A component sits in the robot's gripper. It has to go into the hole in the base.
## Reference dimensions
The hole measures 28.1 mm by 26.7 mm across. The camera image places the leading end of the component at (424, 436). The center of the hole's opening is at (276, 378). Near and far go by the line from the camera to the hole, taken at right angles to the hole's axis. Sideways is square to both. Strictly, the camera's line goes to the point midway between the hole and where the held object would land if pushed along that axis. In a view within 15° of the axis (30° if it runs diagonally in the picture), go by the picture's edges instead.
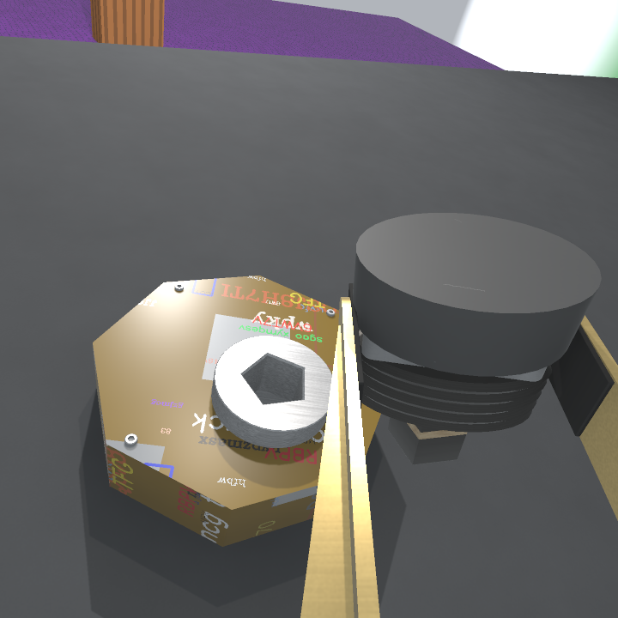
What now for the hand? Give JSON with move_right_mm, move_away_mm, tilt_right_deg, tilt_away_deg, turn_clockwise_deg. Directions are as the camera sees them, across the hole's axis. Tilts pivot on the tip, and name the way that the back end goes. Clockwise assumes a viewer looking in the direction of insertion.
{"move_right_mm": -61.6, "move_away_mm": 20.5, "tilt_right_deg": 12, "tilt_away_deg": 6, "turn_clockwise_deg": -11}
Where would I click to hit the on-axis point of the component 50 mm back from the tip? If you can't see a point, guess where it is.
(452, 336)
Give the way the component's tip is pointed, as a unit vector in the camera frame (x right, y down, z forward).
[0.00, 0.74, 0.67]
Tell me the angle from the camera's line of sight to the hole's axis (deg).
42°
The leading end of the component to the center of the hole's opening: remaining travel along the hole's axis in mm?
28.5 mm
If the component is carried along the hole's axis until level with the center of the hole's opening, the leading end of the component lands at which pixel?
(397, 478)
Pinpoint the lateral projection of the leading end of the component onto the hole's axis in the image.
(289, 332)
